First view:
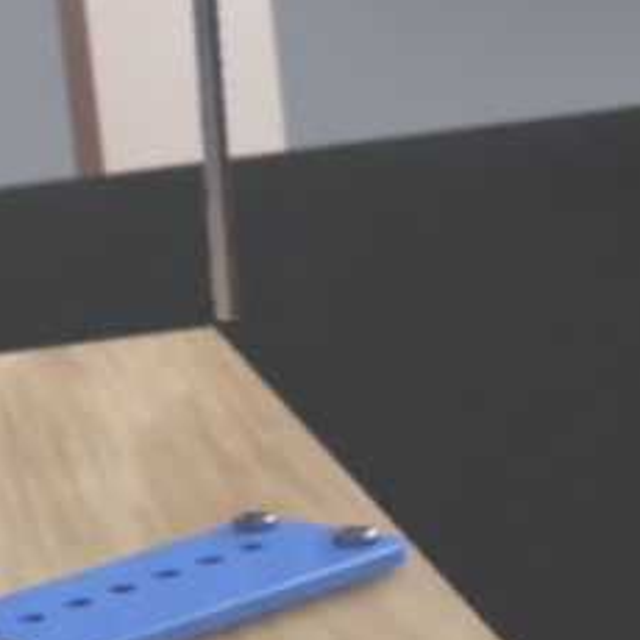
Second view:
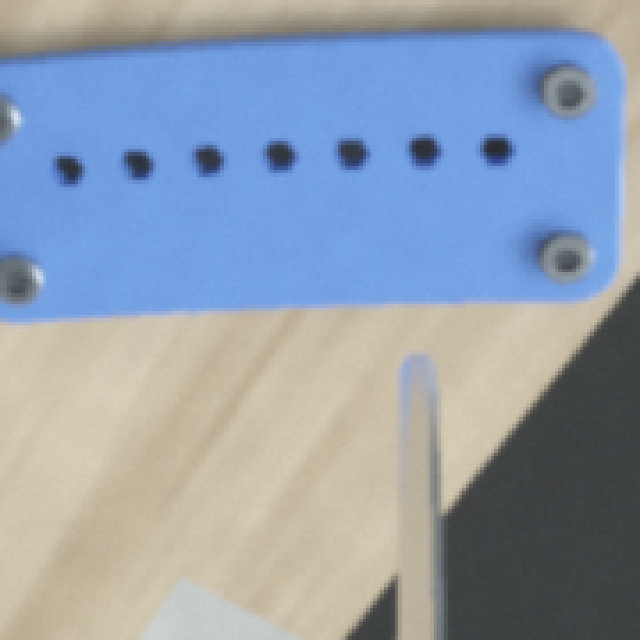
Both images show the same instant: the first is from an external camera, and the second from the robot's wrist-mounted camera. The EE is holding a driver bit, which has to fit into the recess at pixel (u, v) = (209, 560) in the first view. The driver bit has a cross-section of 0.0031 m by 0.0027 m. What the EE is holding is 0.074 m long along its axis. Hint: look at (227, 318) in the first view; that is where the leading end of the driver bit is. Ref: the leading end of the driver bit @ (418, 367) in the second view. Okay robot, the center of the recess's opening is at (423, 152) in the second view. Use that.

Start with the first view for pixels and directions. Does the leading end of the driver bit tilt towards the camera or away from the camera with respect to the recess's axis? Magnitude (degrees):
2° away

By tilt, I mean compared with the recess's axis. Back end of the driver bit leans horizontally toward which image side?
Right

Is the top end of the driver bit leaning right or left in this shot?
Right.

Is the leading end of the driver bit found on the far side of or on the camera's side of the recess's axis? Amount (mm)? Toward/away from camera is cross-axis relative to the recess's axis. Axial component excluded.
7 mm to the camera's side
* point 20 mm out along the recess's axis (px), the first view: (191, 398)
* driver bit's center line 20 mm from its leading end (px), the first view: (215, 147)
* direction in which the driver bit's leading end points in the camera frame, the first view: [0.09, 0.98, 0.19]
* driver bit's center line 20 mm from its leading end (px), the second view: (419, 498)
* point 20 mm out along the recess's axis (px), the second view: (423, 225)
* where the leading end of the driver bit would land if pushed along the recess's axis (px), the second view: (419, 234)
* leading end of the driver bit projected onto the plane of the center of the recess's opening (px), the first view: (255, 570)

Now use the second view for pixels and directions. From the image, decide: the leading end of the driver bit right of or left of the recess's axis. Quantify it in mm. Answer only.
0 mm
